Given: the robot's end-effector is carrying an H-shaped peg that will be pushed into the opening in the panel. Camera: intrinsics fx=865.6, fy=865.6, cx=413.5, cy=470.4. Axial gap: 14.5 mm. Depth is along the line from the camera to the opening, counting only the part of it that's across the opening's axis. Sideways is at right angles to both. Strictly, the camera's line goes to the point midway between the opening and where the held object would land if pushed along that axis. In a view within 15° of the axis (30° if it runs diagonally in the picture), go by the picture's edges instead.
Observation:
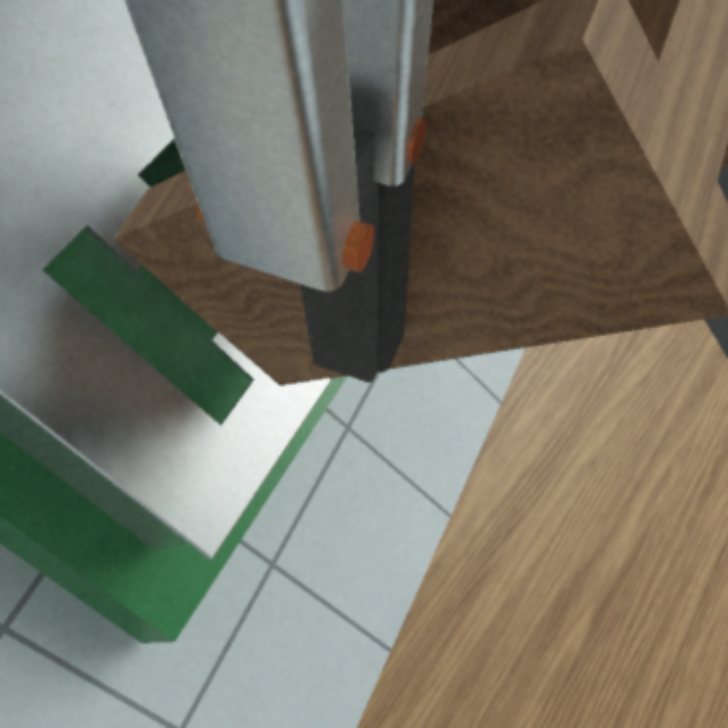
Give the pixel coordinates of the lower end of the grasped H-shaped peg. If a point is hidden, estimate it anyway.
[250, 236]
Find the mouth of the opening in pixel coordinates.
[197, 279]
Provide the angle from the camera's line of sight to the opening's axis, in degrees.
33 degrees
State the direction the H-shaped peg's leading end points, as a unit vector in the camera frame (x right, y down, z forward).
[-0.74, 0.04, 0.67]
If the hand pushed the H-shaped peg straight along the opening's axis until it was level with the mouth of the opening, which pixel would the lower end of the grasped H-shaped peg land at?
[214, 264]
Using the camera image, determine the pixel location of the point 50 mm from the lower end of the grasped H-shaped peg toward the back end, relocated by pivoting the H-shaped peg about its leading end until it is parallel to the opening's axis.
[426, 99]
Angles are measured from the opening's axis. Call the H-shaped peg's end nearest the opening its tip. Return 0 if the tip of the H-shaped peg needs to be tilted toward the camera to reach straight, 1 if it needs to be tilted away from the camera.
1
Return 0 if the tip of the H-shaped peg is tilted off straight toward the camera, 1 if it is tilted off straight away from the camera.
0
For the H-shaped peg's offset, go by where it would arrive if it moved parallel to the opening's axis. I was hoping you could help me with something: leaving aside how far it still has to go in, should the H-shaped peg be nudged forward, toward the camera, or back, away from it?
forward
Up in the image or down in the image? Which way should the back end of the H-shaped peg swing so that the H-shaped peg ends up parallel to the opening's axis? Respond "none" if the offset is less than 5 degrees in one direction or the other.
Up
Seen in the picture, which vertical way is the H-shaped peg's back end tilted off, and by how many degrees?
Down, 11°
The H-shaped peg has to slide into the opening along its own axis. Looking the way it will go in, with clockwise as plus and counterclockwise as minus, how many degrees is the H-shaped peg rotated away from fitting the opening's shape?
-8°
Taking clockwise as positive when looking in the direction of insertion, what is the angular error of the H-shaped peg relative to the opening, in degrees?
-8°
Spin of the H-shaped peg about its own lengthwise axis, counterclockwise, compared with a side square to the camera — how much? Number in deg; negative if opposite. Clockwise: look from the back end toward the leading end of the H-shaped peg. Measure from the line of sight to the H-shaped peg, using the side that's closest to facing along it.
31
